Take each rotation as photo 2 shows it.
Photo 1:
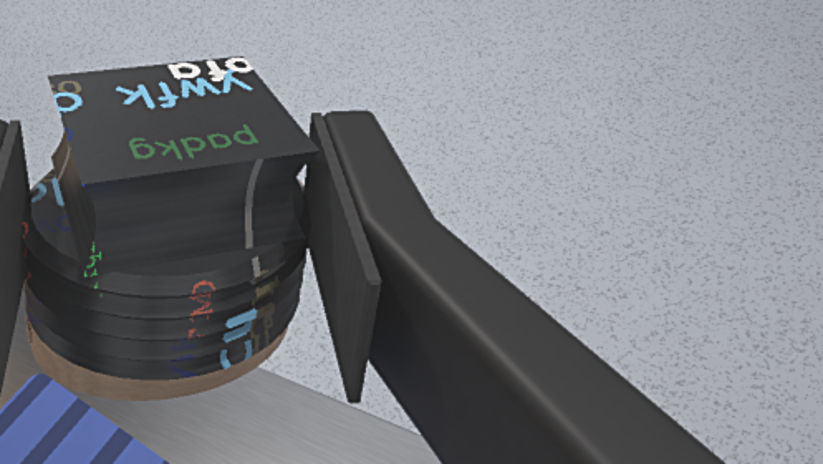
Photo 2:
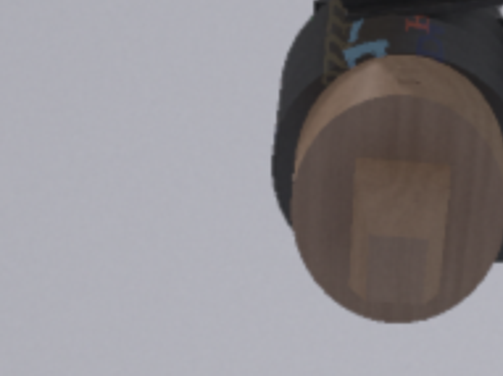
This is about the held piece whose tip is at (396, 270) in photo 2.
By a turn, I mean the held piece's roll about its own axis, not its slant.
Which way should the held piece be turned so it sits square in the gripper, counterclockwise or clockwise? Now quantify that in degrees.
Counterclockwise, 15°

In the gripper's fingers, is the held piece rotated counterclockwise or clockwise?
Clockwise
